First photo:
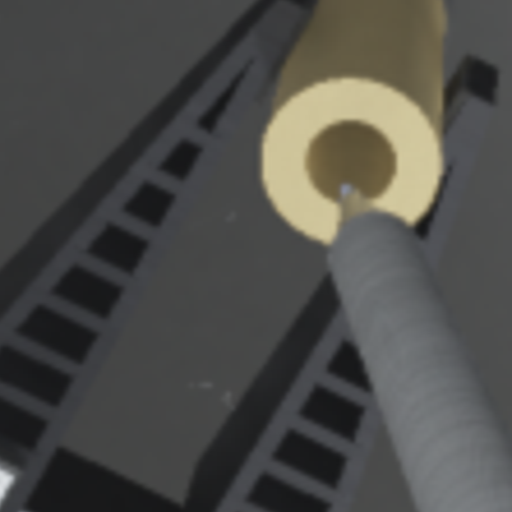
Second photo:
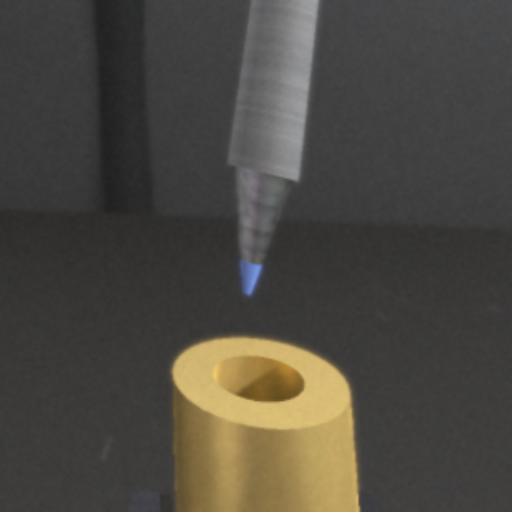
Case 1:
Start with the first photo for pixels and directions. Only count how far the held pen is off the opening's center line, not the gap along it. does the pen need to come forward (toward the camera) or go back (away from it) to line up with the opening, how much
back, 1.4 mm

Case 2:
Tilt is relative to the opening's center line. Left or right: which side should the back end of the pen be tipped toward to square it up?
Left

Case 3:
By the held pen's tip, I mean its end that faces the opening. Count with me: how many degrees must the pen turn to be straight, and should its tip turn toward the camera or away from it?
3 degrees, toward the camera.

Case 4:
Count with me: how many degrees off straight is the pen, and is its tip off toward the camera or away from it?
3 degrees, away from the camera.
